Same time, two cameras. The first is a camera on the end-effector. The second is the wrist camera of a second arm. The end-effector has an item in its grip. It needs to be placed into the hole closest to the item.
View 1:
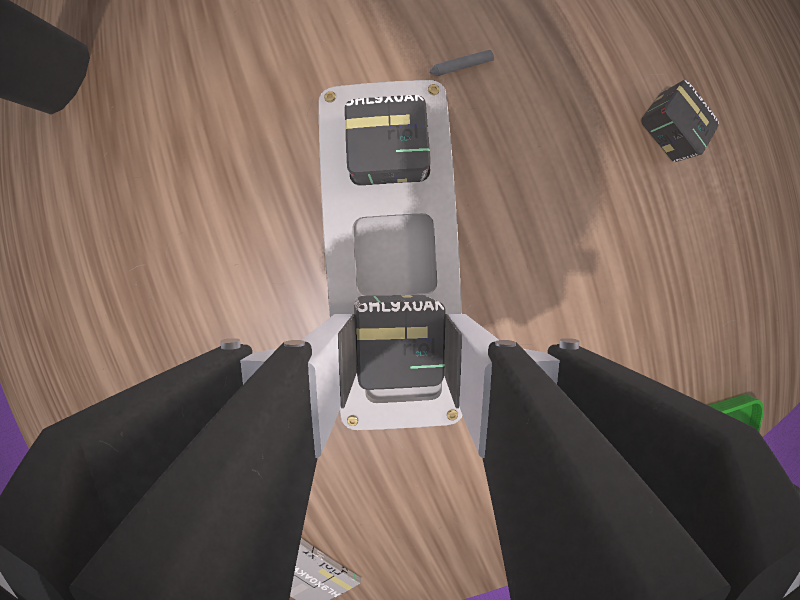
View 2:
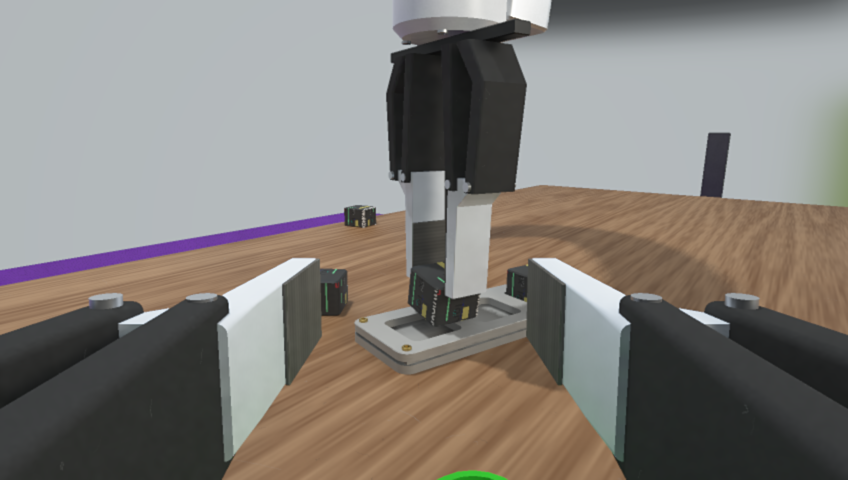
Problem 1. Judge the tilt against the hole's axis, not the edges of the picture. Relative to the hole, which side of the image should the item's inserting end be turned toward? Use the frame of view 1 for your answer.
Right
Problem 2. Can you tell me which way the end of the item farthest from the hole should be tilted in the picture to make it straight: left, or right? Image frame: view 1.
Left
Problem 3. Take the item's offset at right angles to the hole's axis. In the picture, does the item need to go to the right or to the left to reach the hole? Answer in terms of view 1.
It needs to go to the right.
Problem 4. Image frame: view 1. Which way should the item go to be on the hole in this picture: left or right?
right
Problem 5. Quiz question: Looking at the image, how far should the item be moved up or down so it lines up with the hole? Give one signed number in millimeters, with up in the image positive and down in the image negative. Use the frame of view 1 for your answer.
-15.3 mm
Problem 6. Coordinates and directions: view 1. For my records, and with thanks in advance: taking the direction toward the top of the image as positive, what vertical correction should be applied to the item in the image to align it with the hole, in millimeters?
-15.3 mm
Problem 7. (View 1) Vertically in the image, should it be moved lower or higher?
Lower
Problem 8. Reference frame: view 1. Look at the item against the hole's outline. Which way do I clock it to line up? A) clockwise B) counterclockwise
B
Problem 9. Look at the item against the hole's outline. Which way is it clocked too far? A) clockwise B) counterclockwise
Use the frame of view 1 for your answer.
A
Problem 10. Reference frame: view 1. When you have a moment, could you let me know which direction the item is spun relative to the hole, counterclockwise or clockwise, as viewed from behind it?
Clockwise
